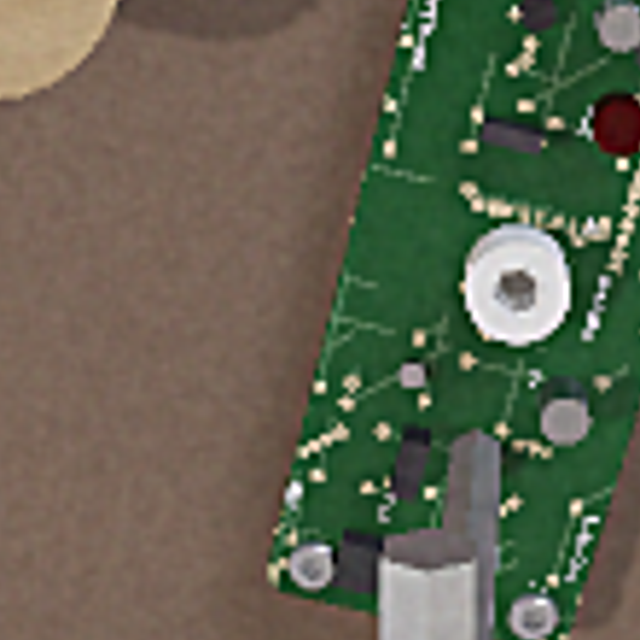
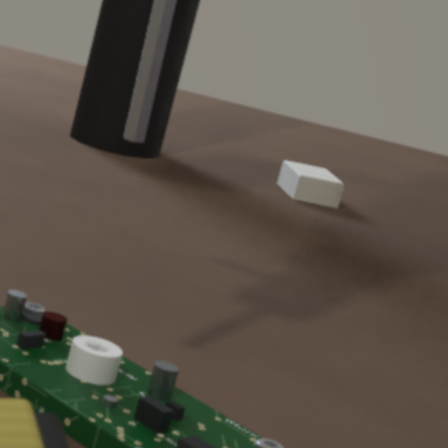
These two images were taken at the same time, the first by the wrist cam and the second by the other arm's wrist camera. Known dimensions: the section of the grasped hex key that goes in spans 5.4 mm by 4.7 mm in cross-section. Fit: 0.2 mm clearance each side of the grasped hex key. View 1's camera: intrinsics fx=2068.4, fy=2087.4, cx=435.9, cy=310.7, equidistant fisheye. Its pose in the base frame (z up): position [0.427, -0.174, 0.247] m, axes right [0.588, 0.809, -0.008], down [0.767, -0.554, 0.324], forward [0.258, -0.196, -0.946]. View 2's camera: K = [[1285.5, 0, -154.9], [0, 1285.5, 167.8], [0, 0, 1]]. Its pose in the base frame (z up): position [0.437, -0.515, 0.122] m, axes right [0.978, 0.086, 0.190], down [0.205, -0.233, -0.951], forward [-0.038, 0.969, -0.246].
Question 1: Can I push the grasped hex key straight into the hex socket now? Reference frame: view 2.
Not yet. Roll the grasped hex key 14 deg clockwise, as seen from its back end. Move the grasped hex key 3.9 mm right and 4.2 mm farther from the camera. Then push it straight in.
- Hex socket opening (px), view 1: (518, 293)
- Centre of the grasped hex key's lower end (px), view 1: (476, 454)
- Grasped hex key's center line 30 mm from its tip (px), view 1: (465, 596)
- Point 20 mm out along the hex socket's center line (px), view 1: (523, 351)
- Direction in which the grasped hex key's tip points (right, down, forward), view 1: [0.05, -0.32, 0.95]
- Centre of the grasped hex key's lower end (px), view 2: (133, 140)
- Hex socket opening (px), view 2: (97, 346)
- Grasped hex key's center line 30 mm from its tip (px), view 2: (162, 14)
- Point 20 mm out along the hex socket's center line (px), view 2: (117, 270)
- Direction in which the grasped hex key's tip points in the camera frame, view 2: [-0.16, 0.95, 0.27]
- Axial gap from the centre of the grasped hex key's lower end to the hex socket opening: 53.0 mm
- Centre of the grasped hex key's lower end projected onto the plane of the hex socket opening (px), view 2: (80, 347)
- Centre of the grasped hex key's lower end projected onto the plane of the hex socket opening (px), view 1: (471, 279)
